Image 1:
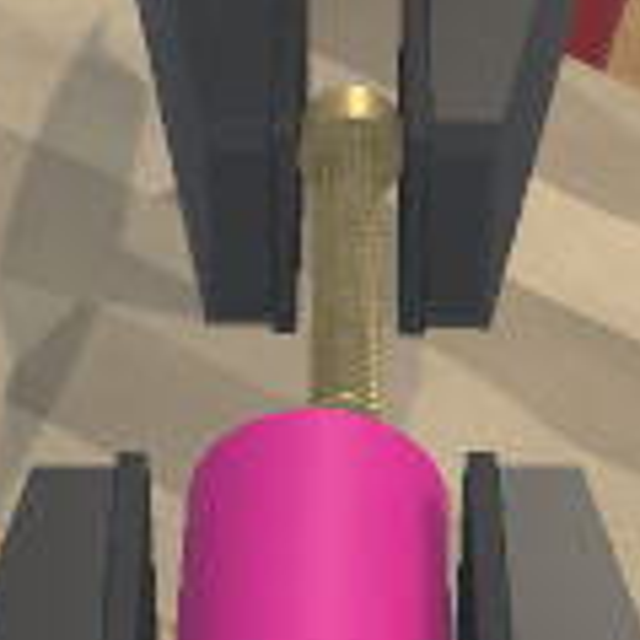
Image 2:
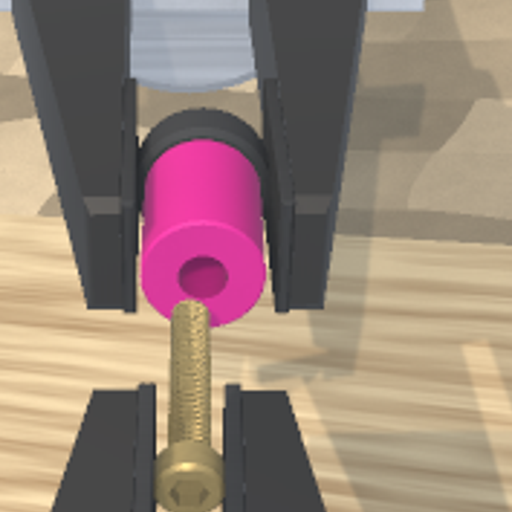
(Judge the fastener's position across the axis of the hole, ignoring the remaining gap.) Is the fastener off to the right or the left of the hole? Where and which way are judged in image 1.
It's off to the right.
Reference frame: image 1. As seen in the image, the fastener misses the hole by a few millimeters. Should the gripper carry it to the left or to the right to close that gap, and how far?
To the left, 1.6 mm
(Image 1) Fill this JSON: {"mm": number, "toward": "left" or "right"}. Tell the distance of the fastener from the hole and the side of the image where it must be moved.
{"mm": 1.6, "toward": "left"}
